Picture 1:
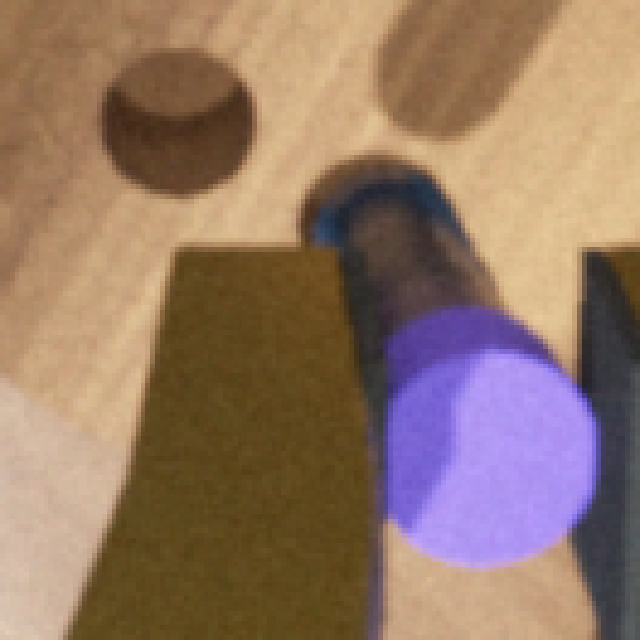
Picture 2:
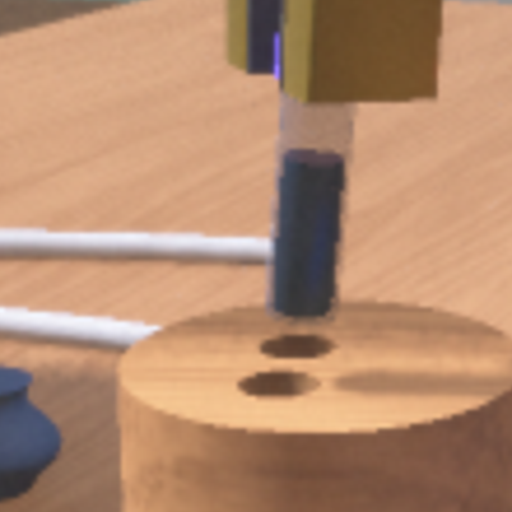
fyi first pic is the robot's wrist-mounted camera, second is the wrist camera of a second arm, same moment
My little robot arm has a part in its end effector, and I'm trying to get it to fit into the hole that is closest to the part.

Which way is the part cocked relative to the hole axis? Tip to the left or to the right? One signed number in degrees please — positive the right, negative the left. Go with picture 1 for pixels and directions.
-3.6
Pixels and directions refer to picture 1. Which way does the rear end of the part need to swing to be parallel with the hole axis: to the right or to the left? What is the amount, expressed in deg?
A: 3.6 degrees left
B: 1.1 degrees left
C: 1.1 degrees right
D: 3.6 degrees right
A
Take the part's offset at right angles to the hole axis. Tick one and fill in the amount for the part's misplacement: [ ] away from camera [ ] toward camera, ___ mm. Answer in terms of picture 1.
Toward camera, 3.0 mm
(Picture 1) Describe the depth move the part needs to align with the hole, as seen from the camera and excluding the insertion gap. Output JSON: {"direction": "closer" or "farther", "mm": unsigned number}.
{"direction": "farther", "mm": 3.0}
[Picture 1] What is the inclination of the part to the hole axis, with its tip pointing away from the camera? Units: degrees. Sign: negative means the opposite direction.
4.1
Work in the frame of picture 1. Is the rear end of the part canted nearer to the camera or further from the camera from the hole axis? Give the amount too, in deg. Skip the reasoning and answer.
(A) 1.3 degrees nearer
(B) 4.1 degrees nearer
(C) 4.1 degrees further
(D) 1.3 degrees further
B
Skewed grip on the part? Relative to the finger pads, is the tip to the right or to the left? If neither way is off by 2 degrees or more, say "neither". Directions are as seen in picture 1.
left
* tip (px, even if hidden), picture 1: (385, 232)
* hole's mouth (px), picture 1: (375, 226)
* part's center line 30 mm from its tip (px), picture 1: (463, 409)
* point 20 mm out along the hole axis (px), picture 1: (403, 356)
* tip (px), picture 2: (300, 315)
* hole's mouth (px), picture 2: (279, 384)
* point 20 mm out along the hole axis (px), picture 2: (275, 229)
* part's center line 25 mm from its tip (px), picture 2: (317, 119)
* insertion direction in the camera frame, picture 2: [-0.01, 0.97, 0.26]
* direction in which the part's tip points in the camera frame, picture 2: [-0.11, 0.96, 0.26]
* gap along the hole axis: 8.6 mm
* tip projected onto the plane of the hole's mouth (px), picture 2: (302, 380)
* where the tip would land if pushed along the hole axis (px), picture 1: (374, 182)
